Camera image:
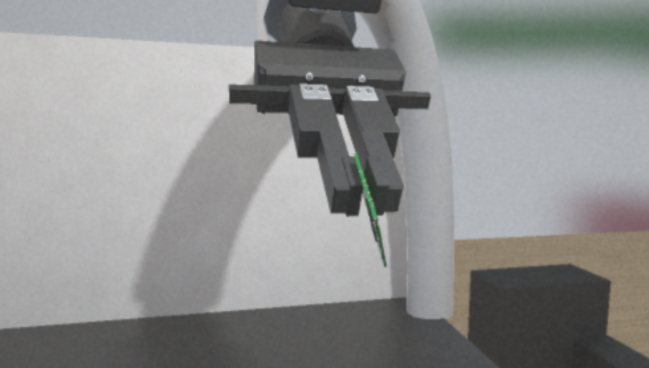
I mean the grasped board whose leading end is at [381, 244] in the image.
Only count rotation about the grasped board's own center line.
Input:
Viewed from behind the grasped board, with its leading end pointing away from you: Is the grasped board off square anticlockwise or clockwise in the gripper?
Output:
Clockwise
